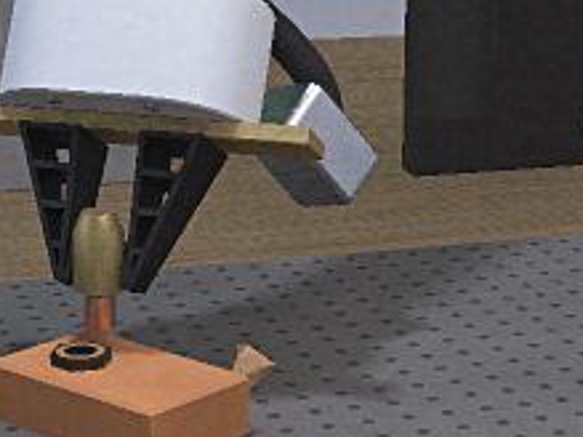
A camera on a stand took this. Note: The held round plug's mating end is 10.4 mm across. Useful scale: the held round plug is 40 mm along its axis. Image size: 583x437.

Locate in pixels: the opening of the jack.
(80, 350)

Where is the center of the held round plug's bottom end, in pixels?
(100, 329)

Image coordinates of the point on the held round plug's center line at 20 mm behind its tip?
(99, 271)

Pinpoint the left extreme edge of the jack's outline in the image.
(63, 351)

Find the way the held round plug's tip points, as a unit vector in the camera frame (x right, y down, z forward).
[-0.03, 0.96, 0.28]

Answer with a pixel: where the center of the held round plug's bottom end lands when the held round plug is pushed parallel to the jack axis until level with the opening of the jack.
(100, 336)

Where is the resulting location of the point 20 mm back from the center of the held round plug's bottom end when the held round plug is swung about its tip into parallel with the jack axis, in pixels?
(98, 271)

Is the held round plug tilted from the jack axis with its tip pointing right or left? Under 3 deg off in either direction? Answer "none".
none

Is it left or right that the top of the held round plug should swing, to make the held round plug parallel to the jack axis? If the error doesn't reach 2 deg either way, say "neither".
neither

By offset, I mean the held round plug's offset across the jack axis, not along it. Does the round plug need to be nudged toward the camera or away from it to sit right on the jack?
Toward it

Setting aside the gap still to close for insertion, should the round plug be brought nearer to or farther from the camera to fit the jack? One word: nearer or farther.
nearer

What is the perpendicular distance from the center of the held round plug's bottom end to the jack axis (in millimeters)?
15.3
